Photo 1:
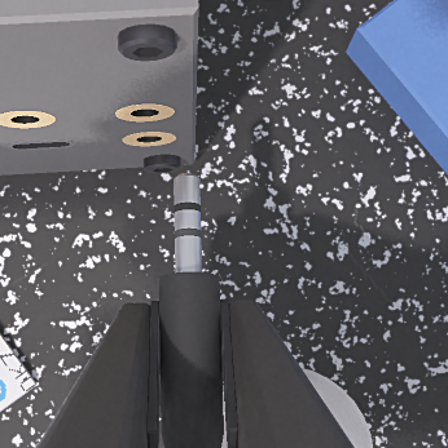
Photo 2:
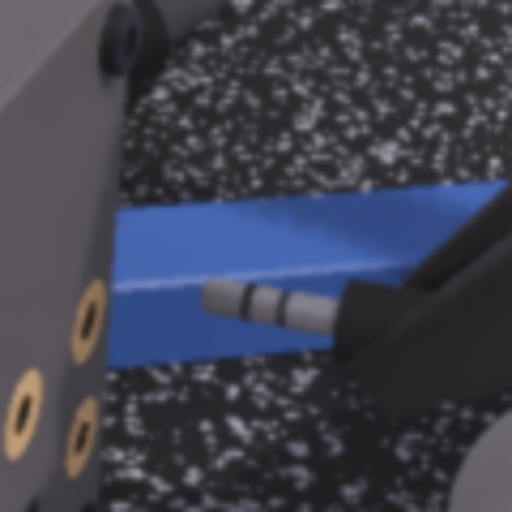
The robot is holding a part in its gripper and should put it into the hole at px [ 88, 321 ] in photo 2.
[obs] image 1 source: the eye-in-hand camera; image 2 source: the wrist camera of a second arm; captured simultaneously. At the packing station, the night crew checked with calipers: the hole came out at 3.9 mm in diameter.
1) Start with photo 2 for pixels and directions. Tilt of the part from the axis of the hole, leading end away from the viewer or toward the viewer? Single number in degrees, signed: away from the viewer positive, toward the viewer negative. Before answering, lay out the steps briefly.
If it were straight, the part would be seen about 77° from end-on
It's seen about 72° from end-on
Its tail end leans 77 - 72 = 5° toward the viewer, so its leading end points away from the viewer
=> 5
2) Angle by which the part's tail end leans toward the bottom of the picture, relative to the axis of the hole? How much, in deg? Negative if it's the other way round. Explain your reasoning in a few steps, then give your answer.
Leading end at (204, 294)
10 mm back along its center line: (304, 312)
If it were straight, that would be at (304, 320)
The difference has a component of 7.2 px toward the top of the picture
At about 10.77 px/mm, that's 7.2 / 10.77 = 0.7 mm
Its tail end leans asin(0.7 / 10) = 4° that way, so its leading end points toward the bottom of the picture
=> -4
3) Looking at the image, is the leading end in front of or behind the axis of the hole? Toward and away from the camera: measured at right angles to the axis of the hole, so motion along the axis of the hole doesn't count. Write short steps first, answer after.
Photo 2: leading end at (204, 294), hole at (88, 321)
Photo 1: leading end at (186, 175), hole at (144, 112)
Let g be the gap along the axis, d the offset away from photo 2's camera, and s the offset downward in photo 2
s ≈ -5.3 mm
In photo 2 it looks 10.1 mm out along the axis: 0.96 g + 0.27 d = 10.1
In photo 1 it looks 5.0 mm across the axis (right is positive): 0.84 d - 0.54 s = 5.0
Solving: g = 9.8 mm, d = 2.5 mm
=> Behind
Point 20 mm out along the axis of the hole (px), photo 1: (153, 257)
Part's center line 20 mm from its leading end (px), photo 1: (190, 324)
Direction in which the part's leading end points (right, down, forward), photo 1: [-0.03, -0.98, 0.20]
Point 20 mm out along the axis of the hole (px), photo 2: (288, 374)
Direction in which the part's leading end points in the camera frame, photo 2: [-0.94, -0.21, 0.28]
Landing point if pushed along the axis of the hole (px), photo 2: (109, 269)
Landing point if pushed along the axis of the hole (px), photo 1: (182, 104)
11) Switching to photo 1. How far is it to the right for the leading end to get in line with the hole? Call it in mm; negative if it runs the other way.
-5.1
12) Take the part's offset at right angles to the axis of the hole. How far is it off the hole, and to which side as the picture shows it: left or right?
5.1 mm to the right
